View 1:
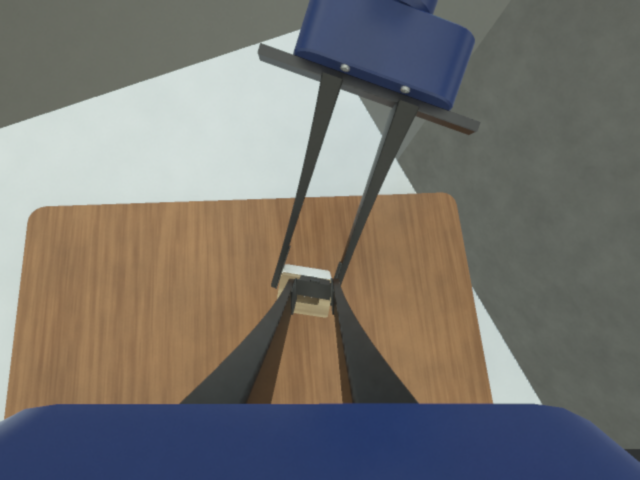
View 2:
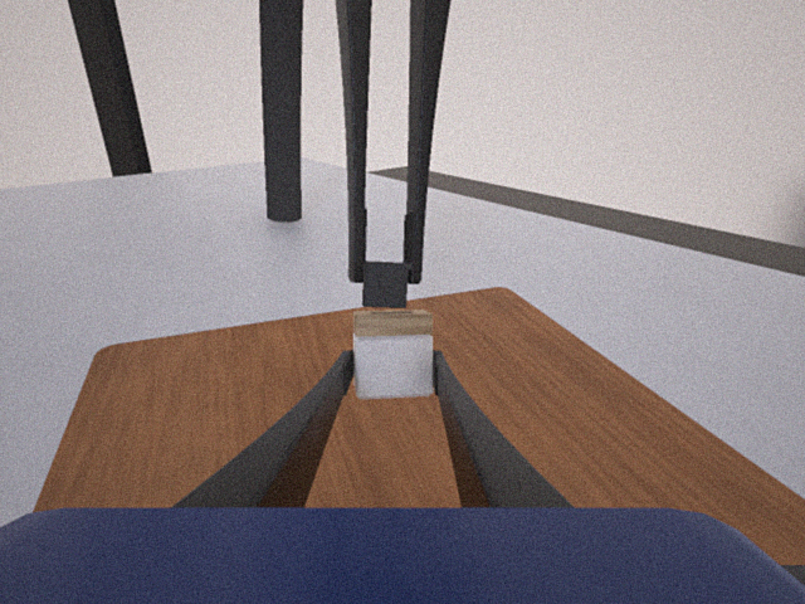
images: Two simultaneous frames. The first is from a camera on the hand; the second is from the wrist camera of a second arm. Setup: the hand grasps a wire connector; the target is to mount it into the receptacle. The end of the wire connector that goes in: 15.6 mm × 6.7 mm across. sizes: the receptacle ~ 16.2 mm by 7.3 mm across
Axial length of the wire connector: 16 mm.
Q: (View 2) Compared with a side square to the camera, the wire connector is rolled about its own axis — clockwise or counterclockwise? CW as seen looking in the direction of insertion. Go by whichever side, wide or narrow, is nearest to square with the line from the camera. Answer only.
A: Counterclockwise
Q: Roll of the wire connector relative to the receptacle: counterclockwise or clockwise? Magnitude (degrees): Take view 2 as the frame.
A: Clockwise, 1°
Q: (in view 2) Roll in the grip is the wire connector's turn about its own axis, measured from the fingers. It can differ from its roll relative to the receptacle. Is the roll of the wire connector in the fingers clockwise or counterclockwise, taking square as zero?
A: Clockwise
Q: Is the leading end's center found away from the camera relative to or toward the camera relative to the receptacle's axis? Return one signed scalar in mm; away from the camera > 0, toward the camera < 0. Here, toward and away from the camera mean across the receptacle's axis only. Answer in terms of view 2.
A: -9
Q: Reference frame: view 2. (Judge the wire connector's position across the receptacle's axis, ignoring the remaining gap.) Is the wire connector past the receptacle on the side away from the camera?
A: No
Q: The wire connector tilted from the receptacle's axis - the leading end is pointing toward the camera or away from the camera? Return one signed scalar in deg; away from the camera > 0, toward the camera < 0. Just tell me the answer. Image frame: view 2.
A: 2
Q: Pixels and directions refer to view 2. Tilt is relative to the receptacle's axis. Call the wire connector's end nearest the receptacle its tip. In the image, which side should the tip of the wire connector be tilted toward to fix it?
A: Right
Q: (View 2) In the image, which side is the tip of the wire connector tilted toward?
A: Left
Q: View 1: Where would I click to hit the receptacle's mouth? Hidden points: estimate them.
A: (304, 296)
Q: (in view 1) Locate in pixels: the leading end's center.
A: (314, 283)
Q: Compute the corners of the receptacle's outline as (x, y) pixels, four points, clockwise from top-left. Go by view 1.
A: (290, 287), (320, 292), (318, 305), (288, 300)
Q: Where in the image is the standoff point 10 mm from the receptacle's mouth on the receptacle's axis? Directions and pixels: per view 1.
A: (304, 302)
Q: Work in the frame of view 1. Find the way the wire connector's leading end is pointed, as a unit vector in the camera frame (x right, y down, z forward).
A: [0.01, -0.07, 1.00]
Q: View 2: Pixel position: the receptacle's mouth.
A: (391, 312)
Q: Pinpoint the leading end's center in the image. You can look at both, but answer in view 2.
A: (383, 306)
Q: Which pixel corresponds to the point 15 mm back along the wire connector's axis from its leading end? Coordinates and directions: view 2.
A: (386, 265)
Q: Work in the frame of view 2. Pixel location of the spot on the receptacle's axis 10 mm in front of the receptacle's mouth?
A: (391, 286)
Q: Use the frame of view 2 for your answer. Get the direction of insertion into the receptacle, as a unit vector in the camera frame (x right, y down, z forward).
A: [0.01, 1.00, 0.07]
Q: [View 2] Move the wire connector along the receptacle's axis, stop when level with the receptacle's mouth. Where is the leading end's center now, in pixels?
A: (384, 315)
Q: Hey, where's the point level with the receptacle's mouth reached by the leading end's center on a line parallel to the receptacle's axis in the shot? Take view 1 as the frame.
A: (314, 281)
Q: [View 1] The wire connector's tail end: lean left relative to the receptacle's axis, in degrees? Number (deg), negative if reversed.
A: 3
